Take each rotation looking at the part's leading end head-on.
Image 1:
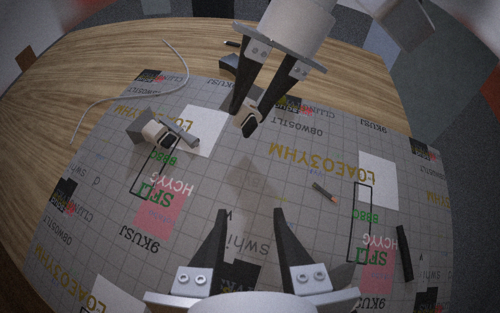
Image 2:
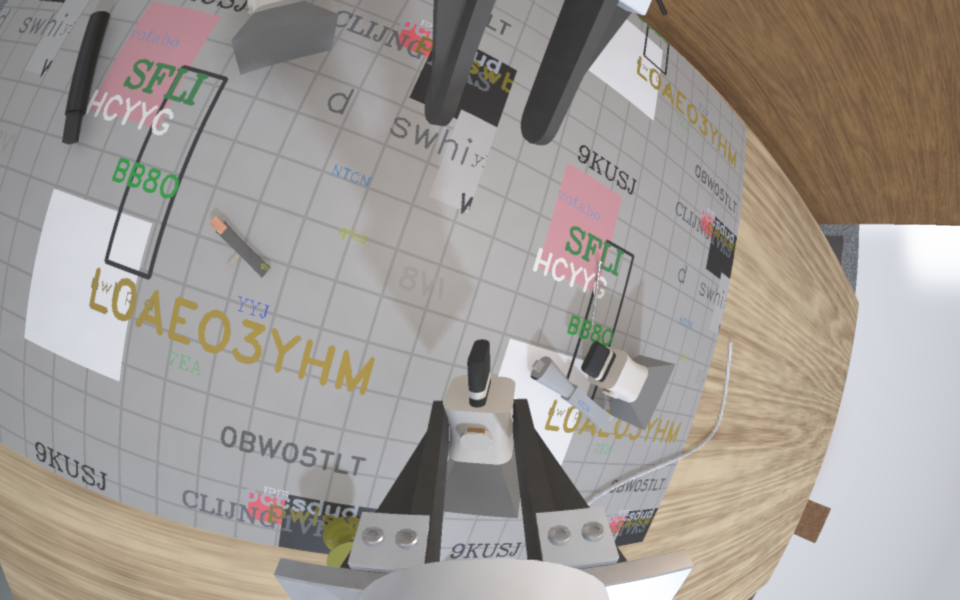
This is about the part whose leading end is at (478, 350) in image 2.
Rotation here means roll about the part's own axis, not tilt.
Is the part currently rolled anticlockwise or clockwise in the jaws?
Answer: clockwise
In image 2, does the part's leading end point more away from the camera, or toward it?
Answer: toward
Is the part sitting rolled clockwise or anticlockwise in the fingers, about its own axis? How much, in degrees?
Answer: 9 degrees clockwise
